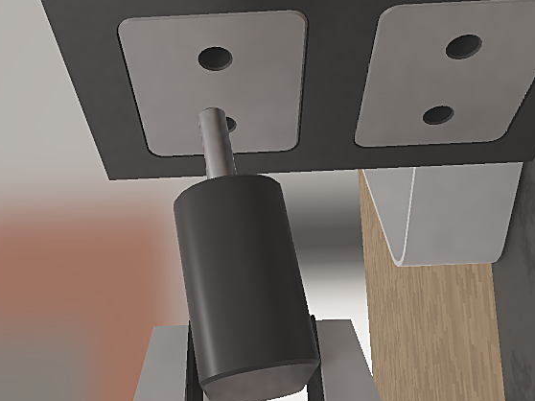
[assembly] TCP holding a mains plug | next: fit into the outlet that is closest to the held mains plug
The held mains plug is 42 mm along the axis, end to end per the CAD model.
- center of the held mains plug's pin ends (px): [214, 140]
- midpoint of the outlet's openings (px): [218, 94]
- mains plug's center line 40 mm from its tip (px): [256, 373]
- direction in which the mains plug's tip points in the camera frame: [-0.17, -0.91, 0.39]
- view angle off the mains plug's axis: 62 degrees
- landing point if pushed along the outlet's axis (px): [213, 84]
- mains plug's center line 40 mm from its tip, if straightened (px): [217, 369]

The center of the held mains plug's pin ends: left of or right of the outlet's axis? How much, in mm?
left, 1 mm

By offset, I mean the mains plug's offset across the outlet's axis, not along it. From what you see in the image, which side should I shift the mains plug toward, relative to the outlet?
The right

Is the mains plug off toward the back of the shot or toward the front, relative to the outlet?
Toward the front

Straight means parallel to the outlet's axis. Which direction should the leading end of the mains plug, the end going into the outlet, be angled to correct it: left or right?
right

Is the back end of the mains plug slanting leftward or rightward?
It slants rightward.

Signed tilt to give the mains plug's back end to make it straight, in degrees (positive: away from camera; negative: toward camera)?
-8°

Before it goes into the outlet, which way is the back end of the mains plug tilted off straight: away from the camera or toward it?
The back end is tilted 8° away from the camera.

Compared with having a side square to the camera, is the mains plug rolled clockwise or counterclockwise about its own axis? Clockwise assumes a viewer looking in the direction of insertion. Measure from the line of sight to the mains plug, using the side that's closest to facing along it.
clockwise
